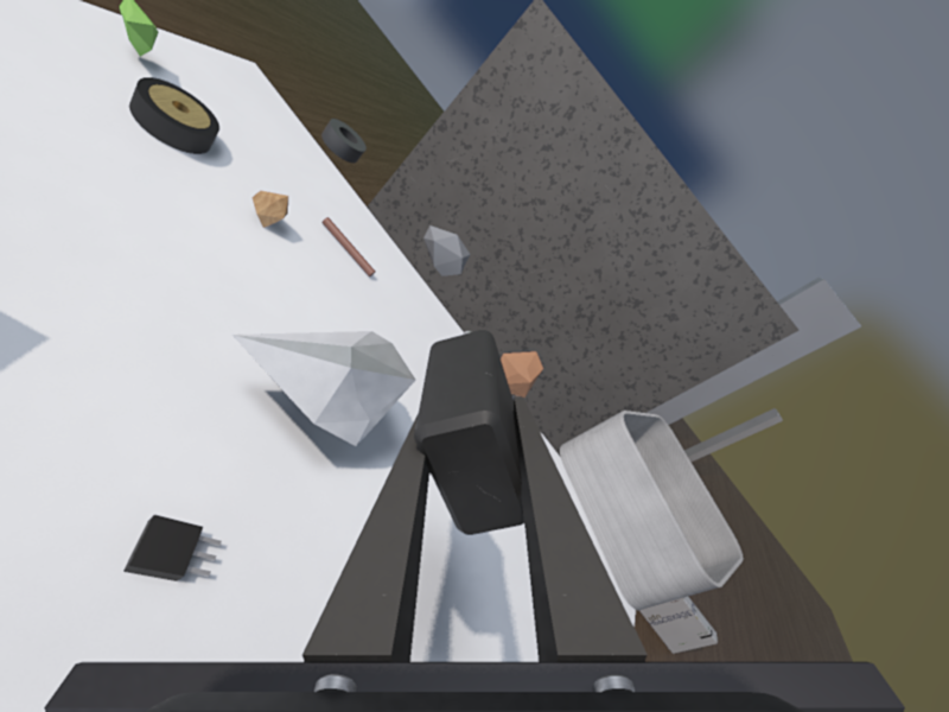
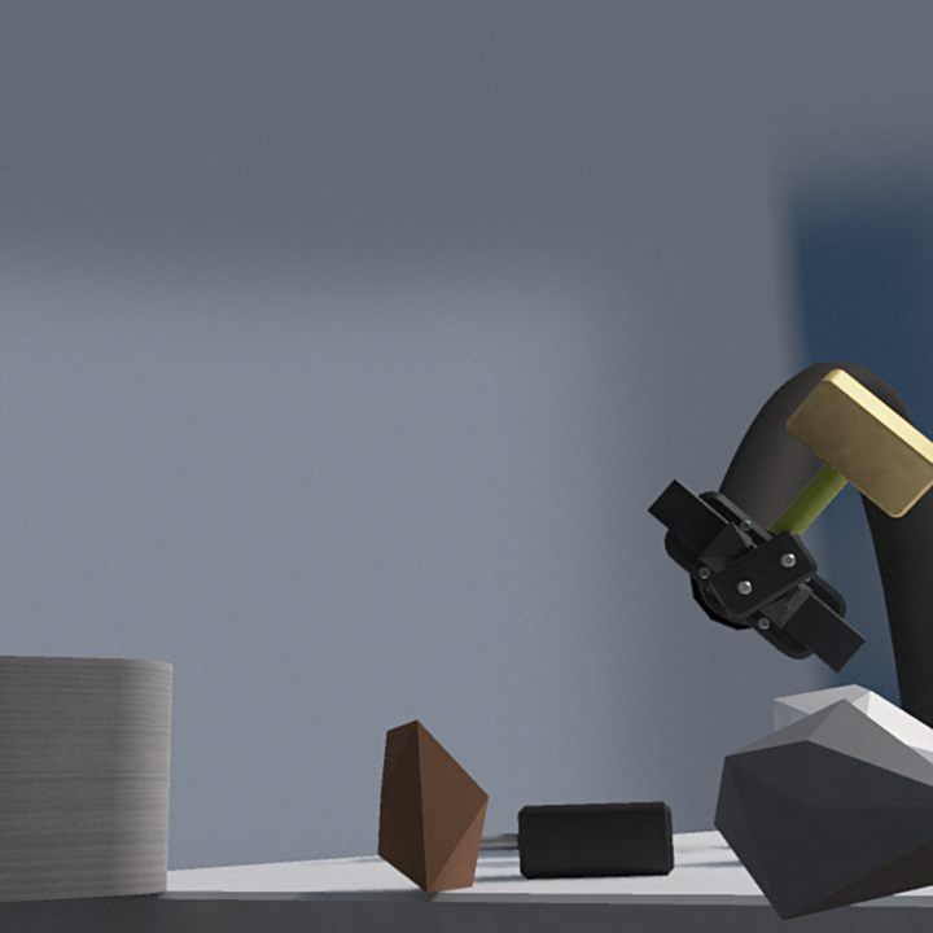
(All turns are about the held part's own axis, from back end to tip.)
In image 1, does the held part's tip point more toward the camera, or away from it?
Away
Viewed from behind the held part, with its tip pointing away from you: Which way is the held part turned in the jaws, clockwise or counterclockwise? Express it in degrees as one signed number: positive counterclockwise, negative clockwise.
16
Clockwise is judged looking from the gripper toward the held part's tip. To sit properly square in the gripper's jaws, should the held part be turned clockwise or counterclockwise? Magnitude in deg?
Clockwise, 16 degrees
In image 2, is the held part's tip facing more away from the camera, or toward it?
Toward
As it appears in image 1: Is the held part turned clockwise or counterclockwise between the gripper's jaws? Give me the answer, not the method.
Counterclockwise
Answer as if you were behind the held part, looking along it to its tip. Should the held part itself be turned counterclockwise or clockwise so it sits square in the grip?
Clockwise
